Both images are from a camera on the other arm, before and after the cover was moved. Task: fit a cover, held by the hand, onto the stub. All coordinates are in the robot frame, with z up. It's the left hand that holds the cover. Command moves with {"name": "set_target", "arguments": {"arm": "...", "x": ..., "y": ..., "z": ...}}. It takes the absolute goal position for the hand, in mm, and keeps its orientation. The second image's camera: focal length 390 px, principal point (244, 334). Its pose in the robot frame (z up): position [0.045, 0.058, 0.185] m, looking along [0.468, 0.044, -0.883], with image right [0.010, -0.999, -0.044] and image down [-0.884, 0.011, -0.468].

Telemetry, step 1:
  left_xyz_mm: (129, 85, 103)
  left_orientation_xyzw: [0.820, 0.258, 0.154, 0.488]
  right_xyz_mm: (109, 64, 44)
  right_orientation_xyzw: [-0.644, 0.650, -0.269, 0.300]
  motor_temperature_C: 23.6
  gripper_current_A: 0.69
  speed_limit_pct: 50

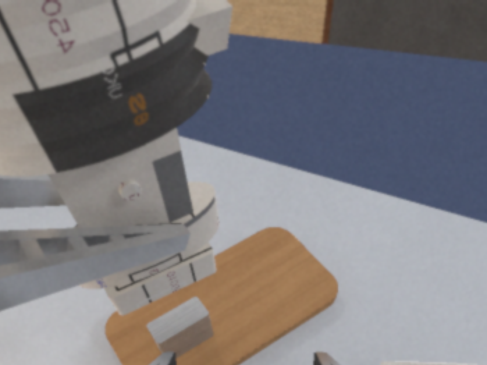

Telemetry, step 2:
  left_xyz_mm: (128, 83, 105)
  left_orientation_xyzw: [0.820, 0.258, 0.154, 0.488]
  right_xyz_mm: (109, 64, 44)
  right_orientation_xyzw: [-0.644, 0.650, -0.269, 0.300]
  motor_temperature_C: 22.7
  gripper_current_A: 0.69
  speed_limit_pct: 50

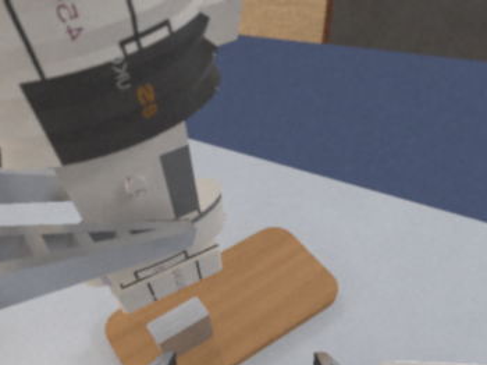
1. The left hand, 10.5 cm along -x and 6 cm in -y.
{"name": "set_target", "arguments": {"arm": "left", "x": 23, "y": 23, "z": 105}}
